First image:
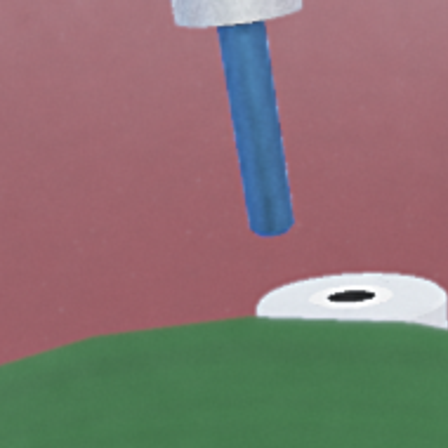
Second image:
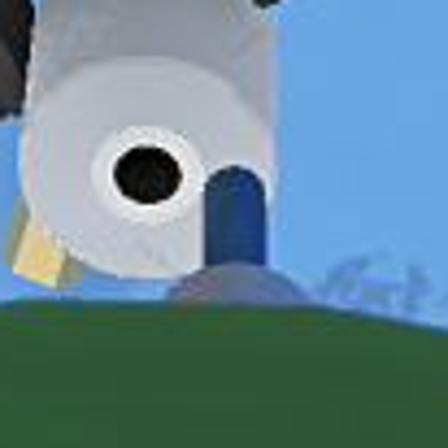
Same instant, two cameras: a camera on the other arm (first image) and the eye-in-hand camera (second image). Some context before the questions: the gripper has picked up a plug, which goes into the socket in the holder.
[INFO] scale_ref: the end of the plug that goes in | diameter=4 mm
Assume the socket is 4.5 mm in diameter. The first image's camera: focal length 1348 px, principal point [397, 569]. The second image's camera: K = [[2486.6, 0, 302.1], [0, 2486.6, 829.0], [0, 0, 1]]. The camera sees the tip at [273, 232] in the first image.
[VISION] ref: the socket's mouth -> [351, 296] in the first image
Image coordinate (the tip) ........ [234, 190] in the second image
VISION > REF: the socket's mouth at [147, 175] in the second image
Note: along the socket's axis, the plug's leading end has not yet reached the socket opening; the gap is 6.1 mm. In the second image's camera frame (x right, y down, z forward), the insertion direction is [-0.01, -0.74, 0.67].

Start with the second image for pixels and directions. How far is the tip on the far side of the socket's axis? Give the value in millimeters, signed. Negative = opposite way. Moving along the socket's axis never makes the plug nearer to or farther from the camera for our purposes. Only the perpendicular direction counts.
-3.2
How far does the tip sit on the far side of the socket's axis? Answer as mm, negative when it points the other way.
-3.2
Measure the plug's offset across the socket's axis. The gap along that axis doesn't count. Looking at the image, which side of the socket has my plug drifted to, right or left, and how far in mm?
Right, 5.6 mm
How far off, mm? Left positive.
-5.6 mm
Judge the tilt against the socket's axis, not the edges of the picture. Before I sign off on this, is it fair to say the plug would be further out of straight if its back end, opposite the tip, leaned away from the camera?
No
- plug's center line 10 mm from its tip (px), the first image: [255, 115]
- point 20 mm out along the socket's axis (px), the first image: [334, 60]
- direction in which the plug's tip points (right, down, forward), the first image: [0.11, 0.86, 0.50]
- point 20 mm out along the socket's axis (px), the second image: [137, 361]
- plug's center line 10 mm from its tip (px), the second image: [235, 271]
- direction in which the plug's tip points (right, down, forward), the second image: [-0.03, -0.68, 0.73]
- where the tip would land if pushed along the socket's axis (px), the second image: [235, 136]
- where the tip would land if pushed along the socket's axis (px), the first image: [279, 300]
